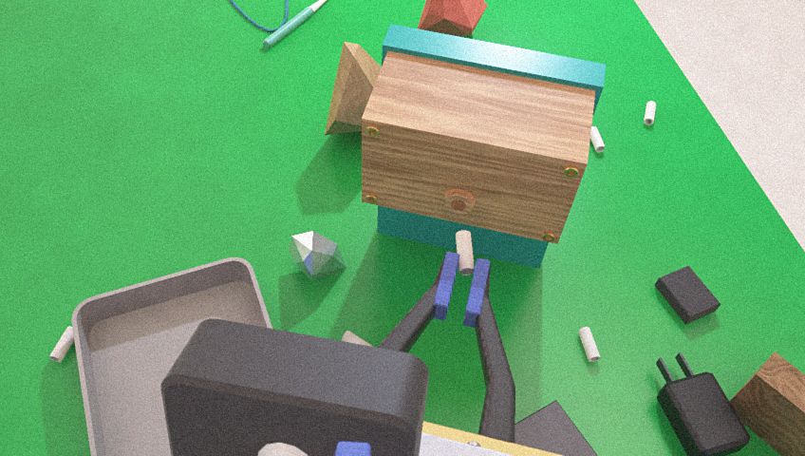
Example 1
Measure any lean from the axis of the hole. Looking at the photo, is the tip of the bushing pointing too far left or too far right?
It's pointing too far left.
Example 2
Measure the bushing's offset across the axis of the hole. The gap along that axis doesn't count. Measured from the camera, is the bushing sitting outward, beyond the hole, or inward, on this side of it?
Inward
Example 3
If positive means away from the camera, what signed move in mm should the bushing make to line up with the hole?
+3.4 mm
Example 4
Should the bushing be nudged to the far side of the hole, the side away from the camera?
Yes
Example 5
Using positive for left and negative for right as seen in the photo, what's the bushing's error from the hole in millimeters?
-5.3 mm
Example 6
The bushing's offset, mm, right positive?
5.3 mm
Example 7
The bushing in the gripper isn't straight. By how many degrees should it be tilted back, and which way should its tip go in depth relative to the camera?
5.8°, tip away from the camera
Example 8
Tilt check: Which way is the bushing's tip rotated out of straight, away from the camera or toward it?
The tip is rotated 5.8° toward the camera.
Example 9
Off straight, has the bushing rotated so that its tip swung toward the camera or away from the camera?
Toward the camera
